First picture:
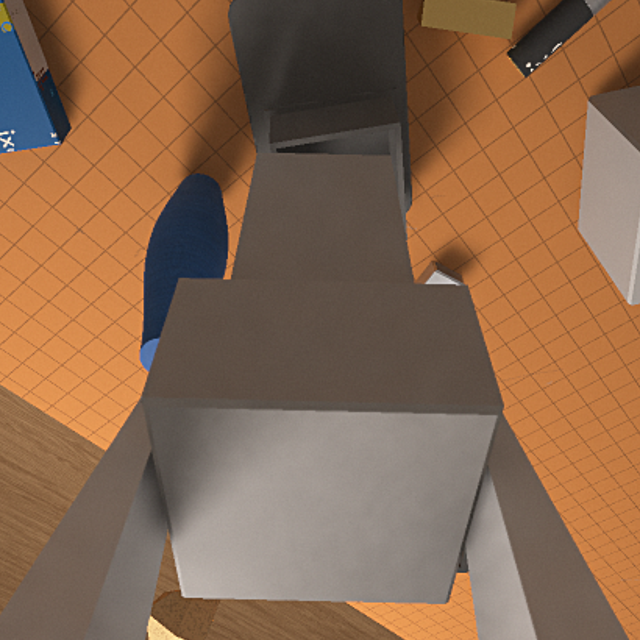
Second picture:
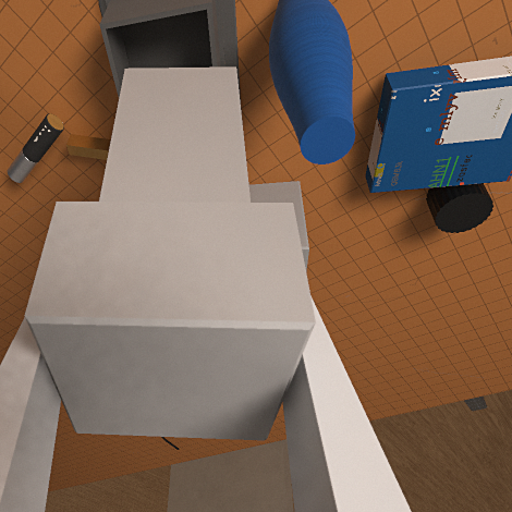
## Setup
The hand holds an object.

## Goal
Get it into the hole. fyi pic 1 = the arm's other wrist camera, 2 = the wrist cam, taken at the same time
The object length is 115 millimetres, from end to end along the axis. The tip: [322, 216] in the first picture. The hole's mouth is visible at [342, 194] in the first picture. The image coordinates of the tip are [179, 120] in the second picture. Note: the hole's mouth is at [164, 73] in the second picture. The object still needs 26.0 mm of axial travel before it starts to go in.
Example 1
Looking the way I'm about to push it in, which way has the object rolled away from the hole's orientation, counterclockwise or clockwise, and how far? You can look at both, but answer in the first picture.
Clockwise, 10°.

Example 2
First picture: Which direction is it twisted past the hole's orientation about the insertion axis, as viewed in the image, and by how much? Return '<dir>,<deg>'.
clockwise,10

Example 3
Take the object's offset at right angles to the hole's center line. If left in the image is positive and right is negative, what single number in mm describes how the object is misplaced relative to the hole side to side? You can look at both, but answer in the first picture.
+7.2 mm

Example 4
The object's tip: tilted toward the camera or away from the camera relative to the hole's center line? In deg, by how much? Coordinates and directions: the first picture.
away, 2 degrees

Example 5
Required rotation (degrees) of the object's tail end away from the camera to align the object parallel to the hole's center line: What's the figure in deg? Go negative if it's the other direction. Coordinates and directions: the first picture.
+2

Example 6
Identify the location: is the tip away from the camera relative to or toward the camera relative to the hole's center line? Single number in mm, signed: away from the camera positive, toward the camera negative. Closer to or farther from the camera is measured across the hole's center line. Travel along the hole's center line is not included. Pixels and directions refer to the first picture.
-6.7

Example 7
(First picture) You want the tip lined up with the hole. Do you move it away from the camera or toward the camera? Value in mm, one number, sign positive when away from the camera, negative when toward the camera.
+6.7
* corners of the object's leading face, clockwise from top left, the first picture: [257, 152], [390, 155], [379, 272], [261, 269]
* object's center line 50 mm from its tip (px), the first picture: [320, 308]
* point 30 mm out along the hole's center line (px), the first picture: [348, 238]
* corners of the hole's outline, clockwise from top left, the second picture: [105, 28], [206, 9], [216, 112], [129, 124]
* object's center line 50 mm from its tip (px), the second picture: [176, 207]
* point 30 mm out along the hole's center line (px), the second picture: [156, 111]
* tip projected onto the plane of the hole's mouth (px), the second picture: [184, 87]
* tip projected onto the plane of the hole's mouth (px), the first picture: [318, 178]

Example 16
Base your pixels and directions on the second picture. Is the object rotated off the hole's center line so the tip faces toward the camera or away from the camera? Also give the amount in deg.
toward, 1 degree

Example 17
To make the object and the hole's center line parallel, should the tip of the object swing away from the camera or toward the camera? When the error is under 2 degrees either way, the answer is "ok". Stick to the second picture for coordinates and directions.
ok
